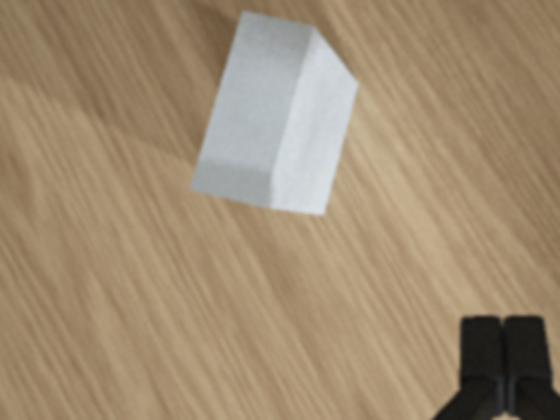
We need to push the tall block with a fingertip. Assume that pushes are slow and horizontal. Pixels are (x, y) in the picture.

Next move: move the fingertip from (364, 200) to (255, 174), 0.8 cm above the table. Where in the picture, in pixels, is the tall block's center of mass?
(288, 127)

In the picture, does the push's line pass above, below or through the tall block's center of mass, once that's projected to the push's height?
Below it

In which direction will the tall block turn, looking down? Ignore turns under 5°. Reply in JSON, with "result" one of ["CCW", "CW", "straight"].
{"result": "CW"}
